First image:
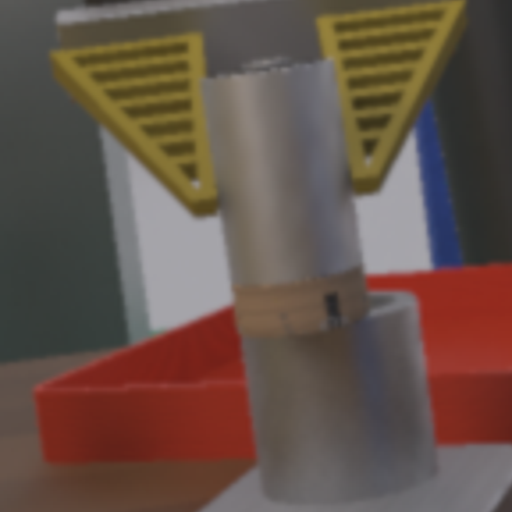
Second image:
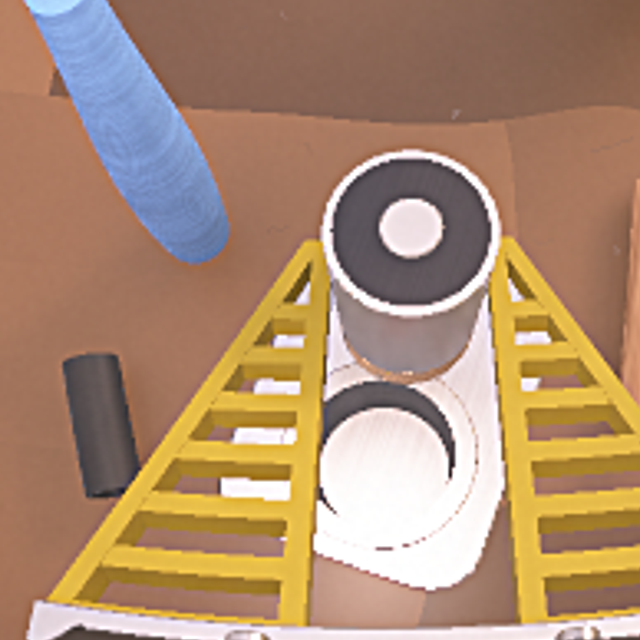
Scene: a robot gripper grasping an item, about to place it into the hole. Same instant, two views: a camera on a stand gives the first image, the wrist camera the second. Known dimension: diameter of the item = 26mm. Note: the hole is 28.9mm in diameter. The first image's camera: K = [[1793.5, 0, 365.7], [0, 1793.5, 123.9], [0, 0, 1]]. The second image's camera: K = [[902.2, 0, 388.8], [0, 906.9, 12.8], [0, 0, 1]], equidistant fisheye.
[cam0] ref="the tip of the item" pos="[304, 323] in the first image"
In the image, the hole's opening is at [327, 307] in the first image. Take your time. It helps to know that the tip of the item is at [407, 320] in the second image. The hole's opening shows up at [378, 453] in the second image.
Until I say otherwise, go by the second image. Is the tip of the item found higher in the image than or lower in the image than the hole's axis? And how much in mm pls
Higher, 26.2 mm
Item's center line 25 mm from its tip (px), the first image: [285, 196]
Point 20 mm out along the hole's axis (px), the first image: [315, 213]
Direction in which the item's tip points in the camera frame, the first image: [0.15, 0.99, 0.06]
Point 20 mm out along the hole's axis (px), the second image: [374, 440]
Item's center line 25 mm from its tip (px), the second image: [409, 281]
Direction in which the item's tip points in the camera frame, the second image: [0.01, 0.57, 0.82]
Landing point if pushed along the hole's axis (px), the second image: [407, 322]
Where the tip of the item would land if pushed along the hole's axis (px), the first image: [305, 331]

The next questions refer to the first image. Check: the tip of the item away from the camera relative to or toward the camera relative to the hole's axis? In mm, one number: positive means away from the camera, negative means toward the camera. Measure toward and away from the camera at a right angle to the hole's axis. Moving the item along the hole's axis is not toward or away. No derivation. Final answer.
-26.3

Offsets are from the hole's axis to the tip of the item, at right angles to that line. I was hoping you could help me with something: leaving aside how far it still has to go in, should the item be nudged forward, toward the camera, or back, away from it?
back
